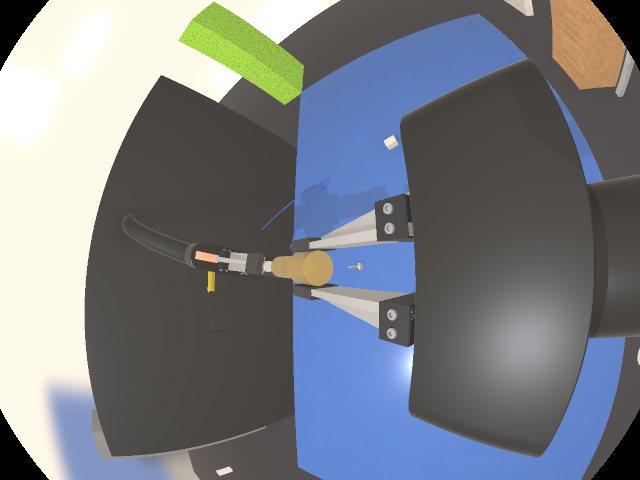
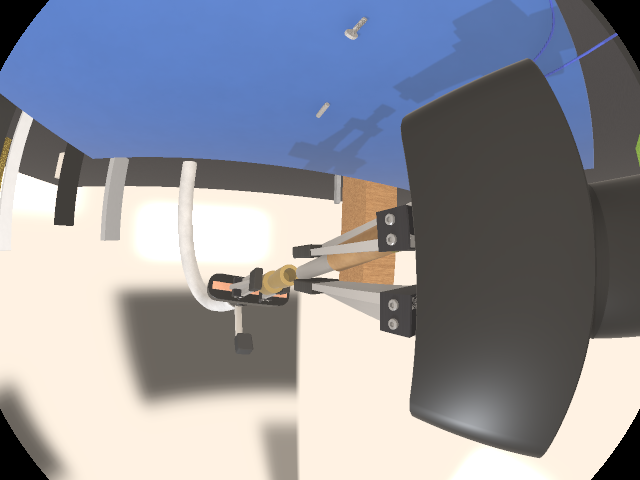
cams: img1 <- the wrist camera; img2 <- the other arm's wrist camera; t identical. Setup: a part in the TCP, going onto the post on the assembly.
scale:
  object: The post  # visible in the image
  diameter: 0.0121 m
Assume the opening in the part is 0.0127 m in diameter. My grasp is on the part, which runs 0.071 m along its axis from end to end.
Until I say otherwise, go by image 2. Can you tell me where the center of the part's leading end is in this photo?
(290, 274)

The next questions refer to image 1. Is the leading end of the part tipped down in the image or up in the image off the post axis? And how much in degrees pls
0°

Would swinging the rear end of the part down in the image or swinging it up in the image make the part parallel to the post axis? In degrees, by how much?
0°

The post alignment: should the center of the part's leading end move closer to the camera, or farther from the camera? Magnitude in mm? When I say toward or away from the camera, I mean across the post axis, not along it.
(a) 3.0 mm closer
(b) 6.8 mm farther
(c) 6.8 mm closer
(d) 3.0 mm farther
a

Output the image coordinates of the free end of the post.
(269, 266)

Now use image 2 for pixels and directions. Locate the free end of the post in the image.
(302, 273)

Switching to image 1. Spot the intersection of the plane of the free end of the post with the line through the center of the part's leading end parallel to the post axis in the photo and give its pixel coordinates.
(271, 266)

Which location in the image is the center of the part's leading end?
(280, 266)

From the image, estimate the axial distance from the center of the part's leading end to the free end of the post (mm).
25.5 mm

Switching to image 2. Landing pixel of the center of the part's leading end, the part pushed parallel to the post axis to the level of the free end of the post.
(302, 269)

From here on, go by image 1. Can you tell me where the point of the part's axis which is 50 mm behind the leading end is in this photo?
(304, 267)

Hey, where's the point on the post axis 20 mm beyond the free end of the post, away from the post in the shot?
(275, 266)

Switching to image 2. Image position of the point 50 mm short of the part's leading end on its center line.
(272, 282)

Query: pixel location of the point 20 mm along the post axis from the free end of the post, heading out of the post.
(292, 277)
